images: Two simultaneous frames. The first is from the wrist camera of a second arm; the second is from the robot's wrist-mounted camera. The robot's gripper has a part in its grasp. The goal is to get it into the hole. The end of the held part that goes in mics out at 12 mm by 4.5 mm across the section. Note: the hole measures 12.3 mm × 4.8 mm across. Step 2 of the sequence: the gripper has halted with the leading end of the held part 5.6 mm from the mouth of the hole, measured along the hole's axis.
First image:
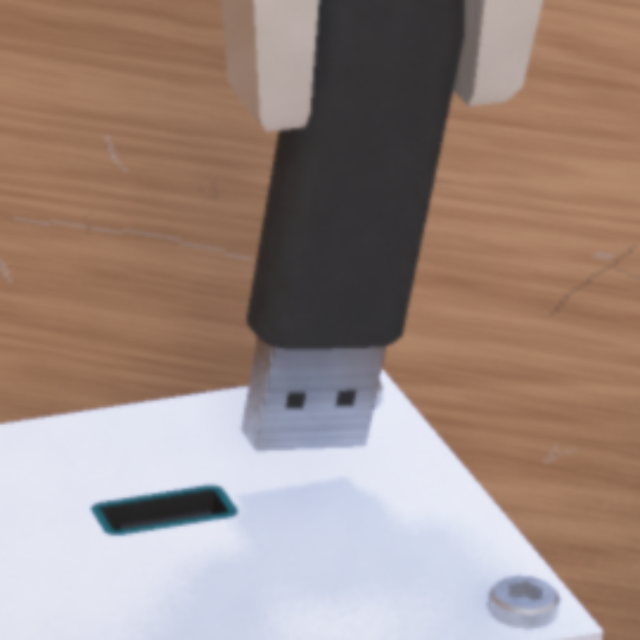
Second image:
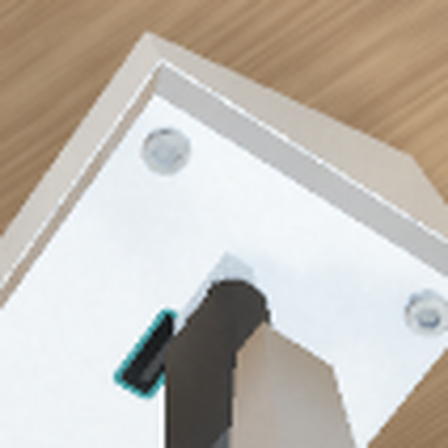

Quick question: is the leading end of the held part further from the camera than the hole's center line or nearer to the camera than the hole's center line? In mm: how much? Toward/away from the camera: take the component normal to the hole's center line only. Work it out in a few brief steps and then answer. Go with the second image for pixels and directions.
The second image: tip at [213, 294], hole at [157, 354]
The first image: tip at [303, 439], hole at [164, 510]
Let g be the gap along the axis, d the offset away from the second image's camera, and s the offset to the right in the second image
s ≈ 6.7 mm
In the second image it looks -8.5 mm out along the axis: 0.5 g + 0.87 d - 0.03 s = -8.5
In the first image it looks 7.5 mm out along the axis: 0.85 g - 0.4 d - 0.35 s = 7.5
Solving: g = 5.6 mm, d = -12.7 mm
Answer: 12.7 mm nearer
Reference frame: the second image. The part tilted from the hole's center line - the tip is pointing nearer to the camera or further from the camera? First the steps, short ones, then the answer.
If it were straight, the part would be seen about 28° from end-on
It's seen about 22° from end-on
Its rear end leans 28 - 22 = 6° nearer to the camera, so its tip points further from the camera
Answer: further
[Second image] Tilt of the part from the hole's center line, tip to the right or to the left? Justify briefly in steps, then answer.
Tip at [213, 294]
30 mm back along its center line: [221, 396]
If it were straight, that would be at [205, 419]
The difference has a component of 13.6 px to the right
At about 8.93 px/mm, that's 13.6 / 8.93 = 1.5 mm
Its rear end leans asin(1.5 / 30) = 3° that way, so its tip points to the left
Answer: left
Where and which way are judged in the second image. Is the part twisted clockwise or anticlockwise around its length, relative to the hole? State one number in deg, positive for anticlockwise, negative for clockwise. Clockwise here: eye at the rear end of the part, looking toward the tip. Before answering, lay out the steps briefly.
Across its tip, its midline runs from [199, 285] to [227, 303]
Matched to the hole, that would run from [199, 286] to [227, 303]
So it's rolled about 1° clockwise
Answer: -1
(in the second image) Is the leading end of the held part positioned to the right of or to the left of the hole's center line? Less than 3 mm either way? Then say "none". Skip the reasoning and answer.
right
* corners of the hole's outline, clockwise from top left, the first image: [98, 507], [213, 489], [230, 512], [113, 531]
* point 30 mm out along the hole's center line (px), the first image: [174, 238]
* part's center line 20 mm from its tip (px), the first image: [337, 256]
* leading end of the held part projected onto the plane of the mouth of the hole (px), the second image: [214, 275]
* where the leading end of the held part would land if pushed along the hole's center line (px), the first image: [299, 487]
